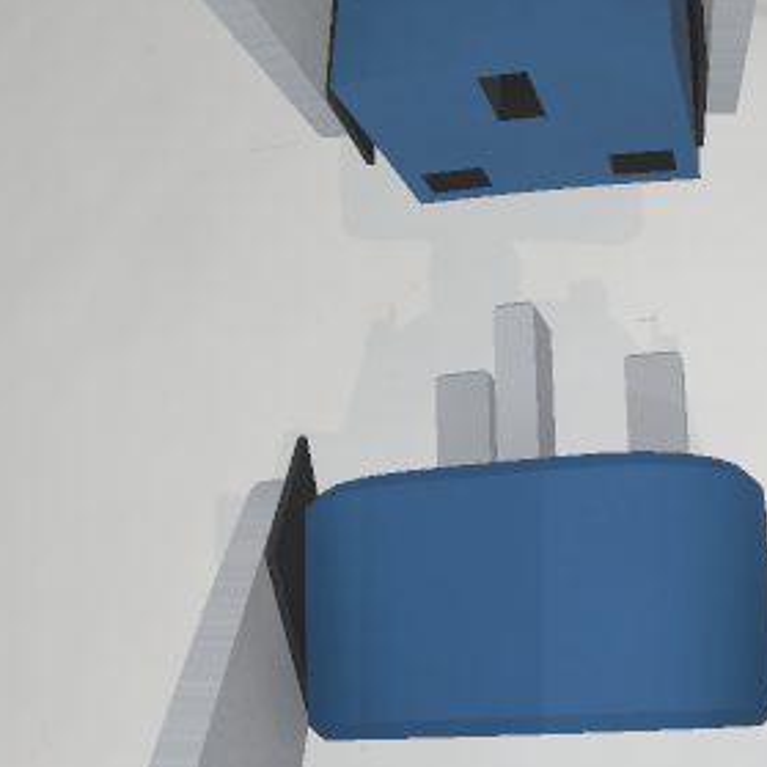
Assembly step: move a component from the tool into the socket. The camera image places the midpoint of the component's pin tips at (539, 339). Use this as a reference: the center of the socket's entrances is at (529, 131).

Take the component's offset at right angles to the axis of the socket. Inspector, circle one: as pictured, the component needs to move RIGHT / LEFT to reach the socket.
Left
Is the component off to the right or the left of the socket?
It's off to the right.
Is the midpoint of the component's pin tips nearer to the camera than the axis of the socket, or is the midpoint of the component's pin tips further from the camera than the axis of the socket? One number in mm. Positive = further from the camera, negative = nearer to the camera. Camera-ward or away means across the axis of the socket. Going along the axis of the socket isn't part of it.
5.3
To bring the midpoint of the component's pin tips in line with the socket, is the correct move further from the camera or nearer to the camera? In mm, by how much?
nearer, 5.3 mm
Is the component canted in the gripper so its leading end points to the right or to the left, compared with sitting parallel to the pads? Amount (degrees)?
left, 2.3 degrees
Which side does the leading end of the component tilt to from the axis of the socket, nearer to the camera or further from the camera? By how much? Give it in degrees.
further, 0.6 degrees
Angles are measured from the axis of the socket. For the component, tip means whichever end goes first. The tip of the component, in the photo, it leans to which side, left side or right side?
left
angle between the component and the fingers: 38.1 degrees
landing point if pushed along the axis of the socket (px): (540, 154)
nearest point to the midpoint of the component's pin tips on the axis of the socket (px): (527, 322)
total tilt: 2.3 degrees
